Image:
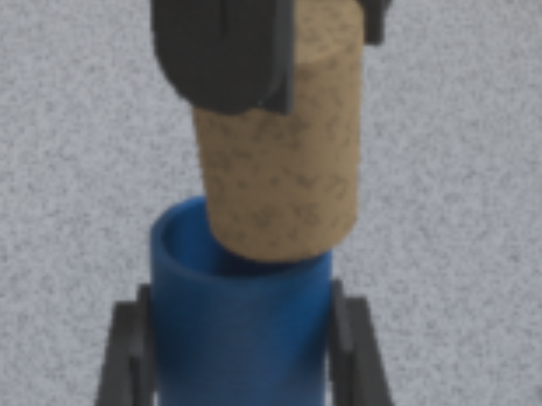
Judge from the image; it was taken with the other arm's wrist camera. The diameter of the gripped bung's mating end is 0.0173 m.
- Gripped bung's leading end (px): (283, 213)
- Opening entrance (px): (240, 235)
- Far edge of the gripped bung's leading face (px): (281, 170)
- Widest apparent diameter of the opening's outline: 158 px
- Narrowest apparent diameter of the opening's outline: 82 px
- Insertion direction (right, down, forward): [-0.01, 0.81, 0.59]
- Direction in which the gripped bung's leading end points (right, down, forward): [0.06, 0.73, 0.68]
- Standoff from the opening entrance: 4.6 mm
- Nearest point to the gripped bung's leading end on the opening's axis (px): (240, 199)
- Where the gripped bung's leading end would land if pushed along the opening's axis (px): (282, 249)

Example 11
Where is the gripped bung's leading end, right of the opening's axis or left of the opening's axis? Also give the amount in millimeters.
Right, 4.8 mm

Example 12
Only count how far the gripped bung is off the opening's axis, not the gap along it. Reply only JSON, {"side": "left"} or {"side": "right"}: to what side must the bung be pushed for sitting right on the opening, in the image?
{"side": "left"}

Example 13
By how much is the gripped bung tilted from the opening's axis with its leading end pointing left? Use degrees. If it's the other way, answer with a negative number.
-4

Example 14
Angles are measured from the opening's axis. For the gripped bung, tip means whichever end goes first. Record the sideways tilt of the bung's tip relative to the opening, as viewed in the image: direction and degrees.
Right, 4°

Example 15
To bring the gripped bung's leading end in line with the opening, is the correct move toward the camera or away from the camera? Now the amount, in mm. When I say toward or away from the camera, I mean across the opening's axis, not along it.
Away, 3.1 mm

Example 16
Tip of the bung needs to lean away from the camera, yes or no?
No

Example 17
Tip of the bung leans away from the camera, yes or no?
Yes
